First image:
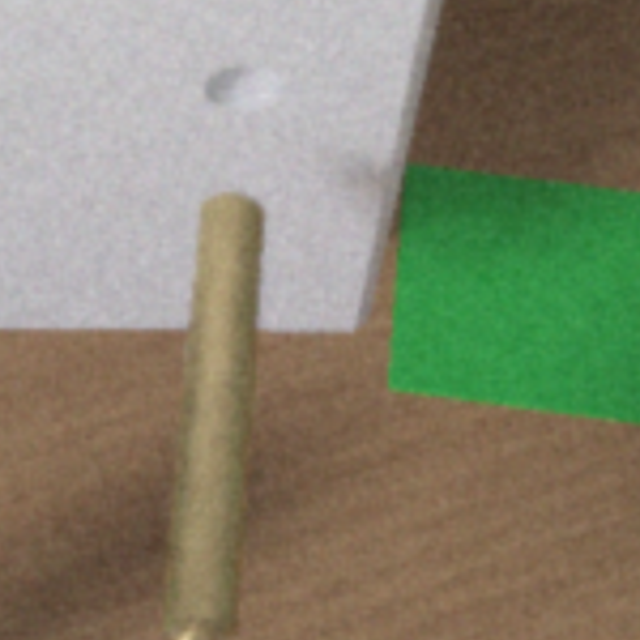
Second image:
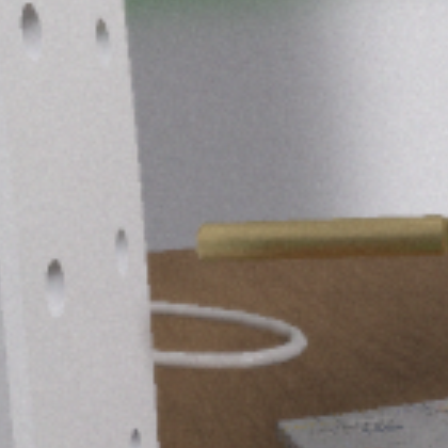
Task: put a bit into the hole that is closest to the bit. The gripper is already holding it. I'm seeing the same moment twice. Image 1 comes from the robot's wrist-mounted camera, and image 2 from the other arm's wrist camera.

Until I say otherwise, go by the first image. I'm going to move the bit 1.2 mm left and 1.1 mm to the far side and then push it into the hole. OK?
No. That move goes the wrong way. Swing the bit's back end 5 deg right, pivoting on its leading end. Move the bit 1.2 mm right and 1.1 mm to the far side. Then slide it straight in.
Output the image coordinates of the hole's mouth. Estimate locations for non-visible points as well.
(245, 88)
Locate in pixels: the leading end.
(233, 205)
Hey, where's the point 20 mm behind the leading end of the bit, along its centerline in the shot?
(213, 454)
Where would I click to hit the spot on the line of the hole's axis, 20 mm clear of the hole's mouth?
(252, 314)
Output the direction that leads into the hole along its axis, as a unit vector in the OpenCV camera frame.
[0.01, -0.82, 0.57]
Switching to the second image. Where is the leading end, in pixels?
(200, 242)
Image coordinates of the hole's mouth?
(121, 252)
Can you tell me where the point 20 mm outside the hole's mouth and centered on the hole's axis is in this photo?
(266, 245)
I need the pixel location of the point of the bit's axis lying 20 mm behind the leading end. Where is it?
(349, 238)
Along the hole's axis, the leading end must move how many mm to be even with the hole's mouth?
11.3 mm
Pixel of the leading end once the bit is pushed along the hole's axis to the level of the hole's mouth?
(119, 246)
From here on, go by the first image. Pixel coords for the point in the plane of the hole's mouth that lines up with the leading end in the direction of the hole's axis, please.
(229, 81)
